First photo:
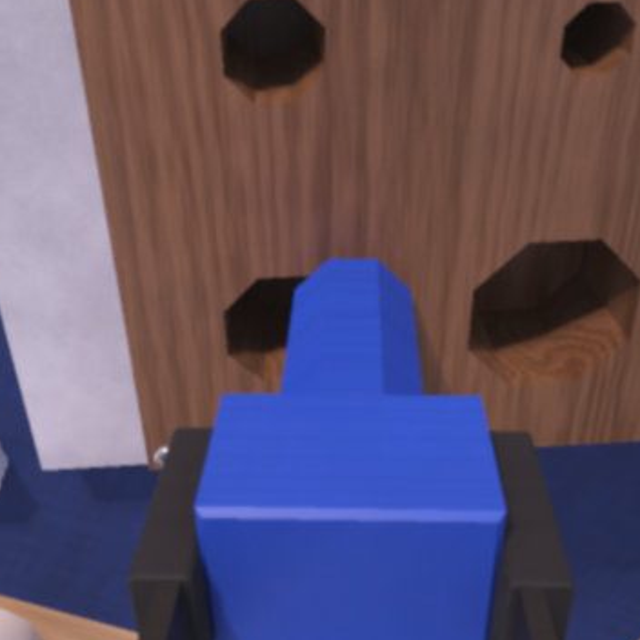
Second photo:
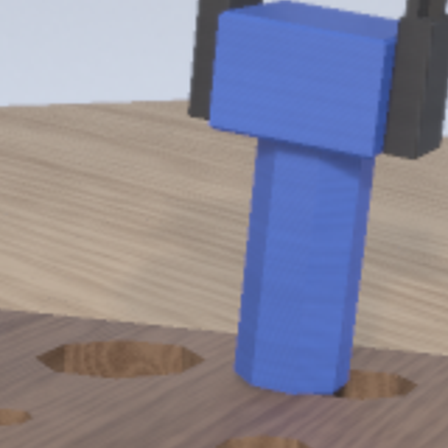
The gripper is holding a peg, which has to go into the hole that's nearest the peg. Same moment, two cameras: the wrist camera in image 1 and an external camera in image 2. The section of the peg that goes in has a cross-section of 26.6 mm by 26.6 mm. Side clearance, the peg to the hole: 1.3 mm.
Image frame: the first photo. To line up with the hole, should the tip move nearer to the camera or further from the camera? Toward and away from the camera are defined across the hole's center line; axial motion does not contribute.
Further

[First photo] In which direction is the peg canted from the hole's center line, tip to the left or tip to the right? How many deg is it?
Right, 6°

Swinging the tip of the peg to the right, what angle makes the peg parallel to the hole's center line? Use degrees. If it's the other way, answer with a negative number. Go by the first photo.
-6

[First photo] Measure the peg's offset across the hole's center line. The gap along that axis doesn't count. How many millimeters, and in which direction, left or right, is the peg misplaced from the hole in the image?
16.1 mm, right

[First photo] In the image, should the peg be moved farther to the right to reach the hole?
No

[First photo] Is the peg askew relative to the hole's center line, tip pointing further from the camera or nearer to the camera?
Further

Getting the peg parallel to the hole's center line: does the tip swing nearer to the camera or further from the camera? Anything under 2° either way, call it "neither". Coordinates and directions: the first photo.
Nearer

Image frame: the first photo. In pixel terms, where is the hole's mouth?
(286, 330)

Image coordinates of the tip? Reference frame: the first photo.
(352, 310)

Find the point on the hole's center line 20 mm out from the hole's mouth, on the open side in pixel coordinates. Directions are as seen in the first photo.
(289, 380)

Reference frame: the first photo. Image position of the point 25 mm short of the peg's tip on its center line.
(351, 369)

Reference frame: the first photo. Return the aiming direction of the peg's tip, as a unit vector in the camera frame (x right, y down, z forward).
[0.04, -0.51, 0.86]

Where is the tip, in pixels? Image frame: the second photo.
(291, 375)

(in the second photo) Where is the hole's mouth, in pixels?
(357, 384)

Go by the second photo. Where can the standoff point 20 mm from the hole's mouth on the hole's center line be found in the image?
(359, 306)

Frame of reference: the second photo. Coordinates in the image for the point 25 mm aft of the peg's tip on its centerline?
(301, 280)

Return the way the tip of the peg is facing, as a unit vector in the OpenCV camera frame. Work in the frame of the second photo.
[-0.14, 0.93, 0.33]

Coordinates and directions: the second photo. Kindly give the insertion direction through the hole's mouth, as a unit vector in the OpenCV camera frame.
[-0.04, 0.96, 0.27]

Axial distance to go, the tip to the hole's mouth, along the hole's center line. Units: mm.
1.8 mm

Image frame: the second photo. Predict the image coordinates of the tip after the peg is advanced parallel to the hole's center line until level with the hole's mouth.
(290, 382)

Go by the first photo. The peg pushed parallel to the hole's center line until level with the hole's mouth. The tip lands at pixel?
(351, 306)

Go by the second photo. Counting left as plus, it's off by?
16.6 mm
